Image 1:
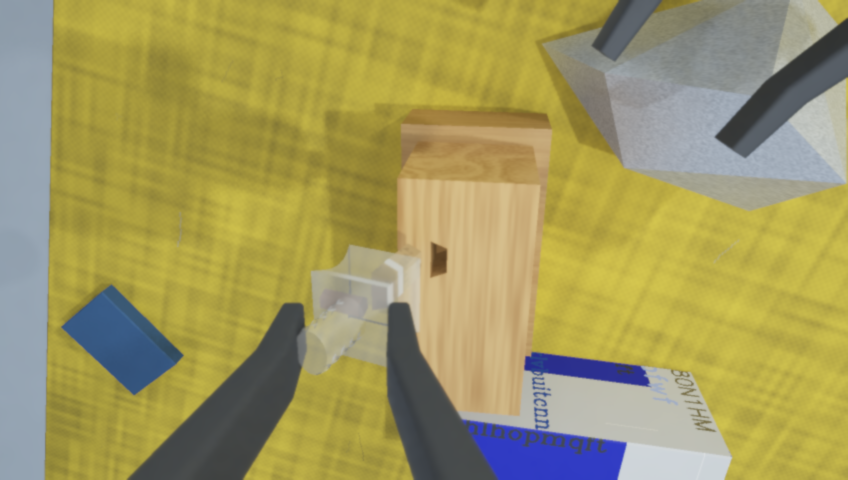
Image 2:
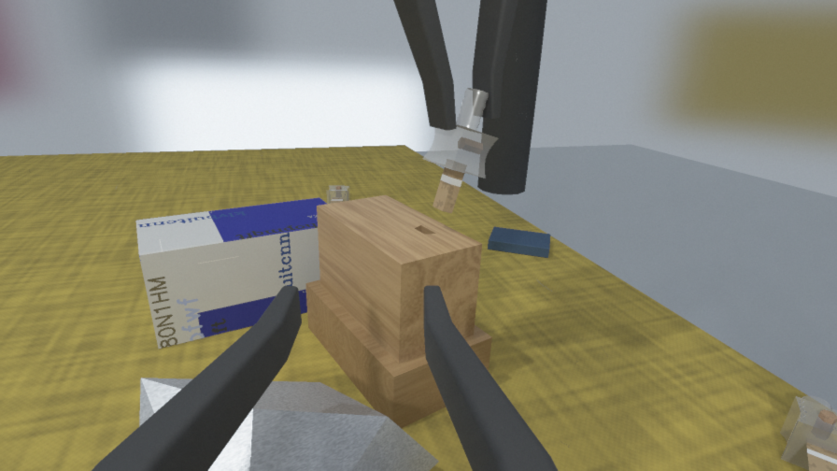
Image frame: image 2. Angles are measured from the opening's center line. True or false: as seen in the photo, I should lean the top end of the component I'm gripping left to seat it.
True
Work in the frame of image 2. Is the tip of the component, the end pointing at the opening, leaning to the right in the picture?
No
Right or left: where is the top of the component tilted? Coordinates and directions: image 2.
right
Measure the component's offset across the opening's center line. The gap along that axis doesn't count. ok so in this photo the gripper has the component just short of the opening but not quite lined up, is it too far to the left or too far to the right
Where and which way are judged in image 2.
too far to the right
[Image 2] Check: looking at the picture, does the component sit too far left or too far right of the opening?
Too far right
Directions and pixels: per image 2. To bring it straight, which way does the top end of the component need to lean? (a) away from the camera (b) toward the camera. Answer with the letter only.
b
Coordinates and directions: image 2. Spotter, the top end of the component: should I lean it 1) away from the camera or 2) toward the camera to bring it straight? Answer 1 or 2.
2
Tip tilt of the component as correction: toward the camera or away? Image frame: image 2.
As correction, the tip should be tilted 10° away from the camera.
